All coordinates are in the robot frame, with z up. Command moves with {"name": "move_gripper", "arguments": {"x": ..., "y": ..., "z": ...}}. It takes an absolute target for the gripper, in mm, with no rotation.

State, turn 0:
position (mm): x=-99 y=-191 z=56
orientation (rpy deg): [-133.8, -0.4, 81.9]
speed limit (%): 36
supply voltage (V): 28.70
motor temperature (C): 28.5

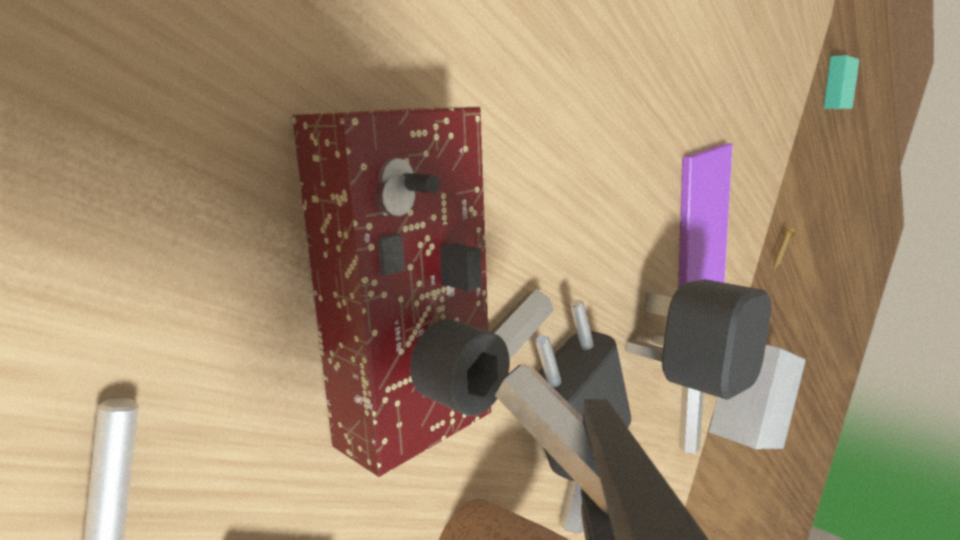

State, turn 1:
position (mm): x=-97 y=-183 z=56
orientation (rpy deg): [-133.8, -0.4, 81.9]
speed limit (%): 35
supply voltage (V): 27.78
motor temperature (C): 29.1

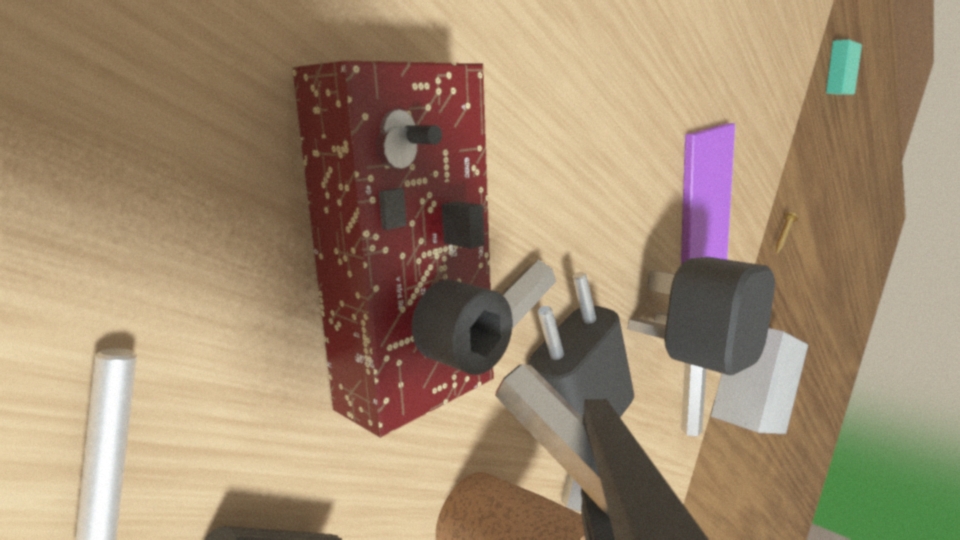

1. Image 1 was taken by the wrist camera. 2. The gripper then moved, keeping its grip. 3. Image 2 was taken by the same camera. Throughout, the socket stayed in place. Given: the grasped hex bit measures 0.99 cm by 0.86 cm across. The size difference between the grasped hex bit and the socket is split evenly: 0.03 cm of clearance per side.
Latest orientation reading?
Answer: [-133.8, -0.4, 81.9]

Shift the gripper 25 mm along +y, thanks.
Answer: {"name": "move_gripper", "arguments": {"x": -97, "y": -158, "z": 56}}

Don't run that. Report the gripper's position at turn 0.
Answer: x=-99 y=-191 z=56

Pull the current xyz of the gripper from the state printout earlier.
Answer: x=-97 y=-183 z=56
